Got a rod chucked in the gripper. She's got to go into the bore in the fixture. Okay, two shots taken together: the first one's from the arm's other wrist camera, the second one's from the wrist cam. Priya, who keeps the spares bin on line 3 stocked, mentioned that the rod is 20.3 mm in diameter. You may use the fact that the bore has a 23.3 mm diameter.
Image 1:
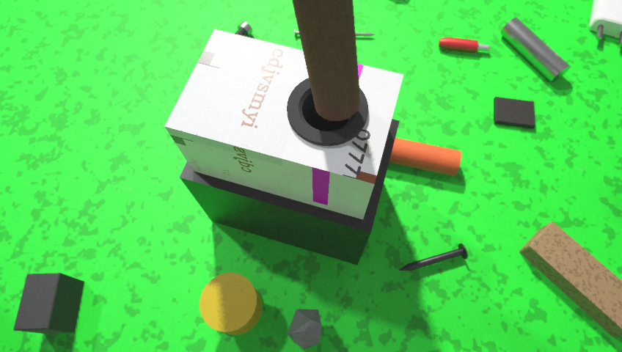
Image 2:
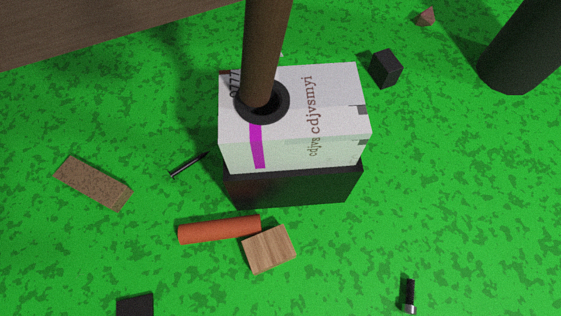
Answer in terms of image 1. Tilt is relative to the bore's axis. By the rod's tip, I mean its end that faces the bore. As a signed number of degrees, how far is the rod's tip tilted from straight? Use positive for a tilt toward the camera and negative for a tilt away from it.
+7°
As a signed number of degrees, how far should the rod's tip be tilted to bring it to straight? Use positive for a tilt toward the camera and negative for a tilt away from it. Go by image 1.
-7°
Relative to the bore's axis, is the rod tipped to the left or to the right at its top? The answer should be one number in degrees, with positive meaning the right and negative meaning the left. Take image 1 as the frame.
-8
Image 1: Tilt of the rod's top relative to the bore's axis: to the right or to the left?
left
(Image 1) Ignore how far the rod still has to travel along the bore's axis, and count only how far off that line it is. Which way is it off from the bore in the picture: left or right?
Right
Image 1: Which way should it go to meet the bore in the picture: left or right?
Left
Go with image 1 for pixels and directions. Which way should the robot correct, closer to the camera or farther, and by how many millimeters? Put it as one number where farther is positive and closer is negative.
+1 mm
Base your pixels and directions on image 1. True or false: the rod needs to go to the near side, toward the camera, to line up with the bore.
False
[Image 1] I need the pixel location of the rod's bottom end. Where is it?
(337, 102)
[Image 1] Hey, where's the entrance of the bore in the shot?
(327, 107)
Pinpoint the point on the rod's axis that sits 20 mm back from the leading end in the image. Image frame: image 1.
(332, 70)
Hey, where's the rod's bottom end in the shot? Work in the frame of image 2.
(254, 93)
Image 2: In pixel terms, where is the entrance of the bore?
(262, 99)
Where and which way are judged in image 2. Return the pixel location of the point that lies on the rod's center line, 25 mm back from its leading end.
(258, 69)
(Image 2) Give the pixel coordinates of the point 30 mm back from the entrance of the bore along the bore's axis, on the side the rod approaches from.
(259, 67)
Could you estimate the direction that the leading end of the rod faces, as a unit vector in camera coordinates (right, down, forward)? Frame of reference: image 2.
[-0.17, 0.36, 0.92]
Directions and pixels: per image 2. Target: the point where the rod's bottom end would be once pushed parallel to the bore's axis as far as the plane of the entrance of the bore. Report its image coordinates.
(255, 99)
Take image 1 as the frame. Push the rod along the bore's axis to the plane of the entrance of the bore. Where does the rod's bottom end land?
(336, 110)
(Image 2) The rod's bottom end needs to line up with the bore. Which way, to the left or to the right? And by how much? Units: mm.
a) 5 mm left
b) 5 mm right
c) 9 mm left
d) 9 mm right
b
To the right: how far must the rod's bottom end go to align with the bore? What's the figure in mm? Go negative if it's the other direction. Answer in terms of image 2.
5
